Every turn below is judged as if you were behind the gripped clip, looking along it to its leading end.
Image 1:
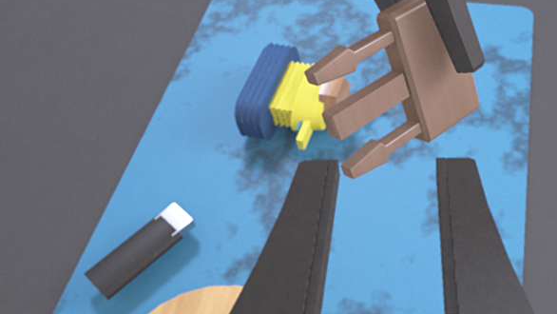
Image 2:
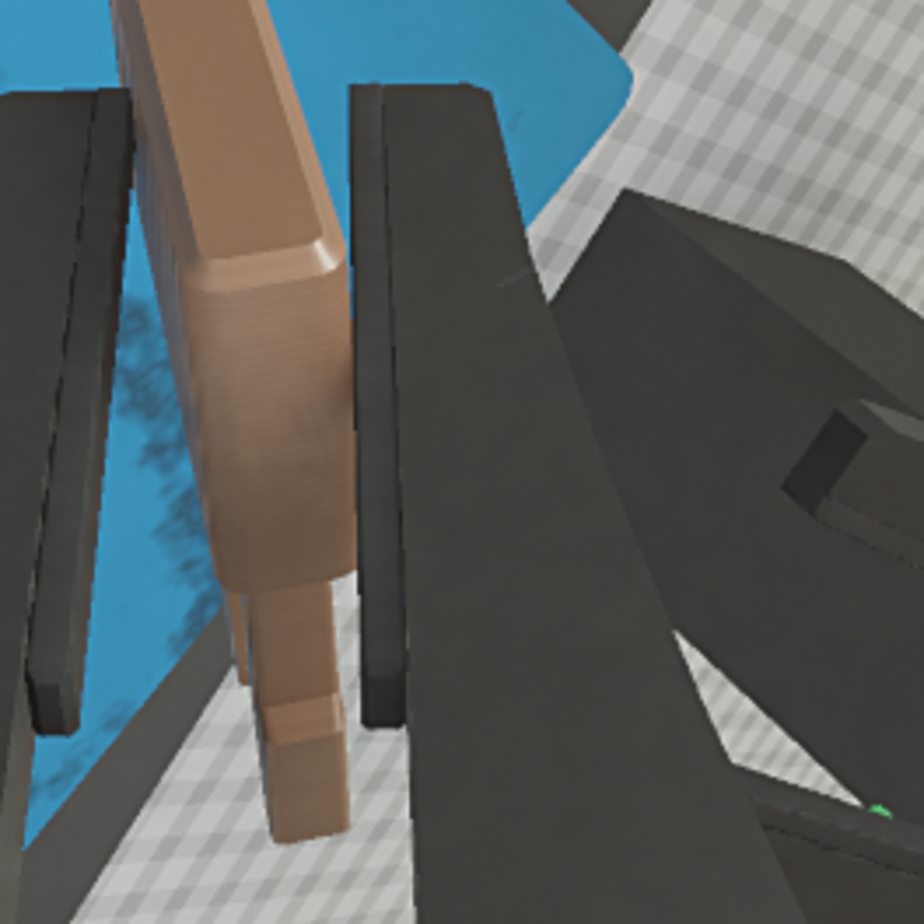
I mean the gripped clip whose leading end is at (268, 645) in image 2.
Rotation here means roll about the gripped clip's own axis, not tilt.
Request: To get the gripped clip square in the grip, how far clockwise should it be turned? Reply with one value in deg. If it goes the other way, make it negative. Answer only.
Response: +11

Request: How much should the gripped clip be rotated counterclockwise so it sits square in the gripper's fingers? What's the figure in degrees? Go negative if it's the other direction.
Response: -11
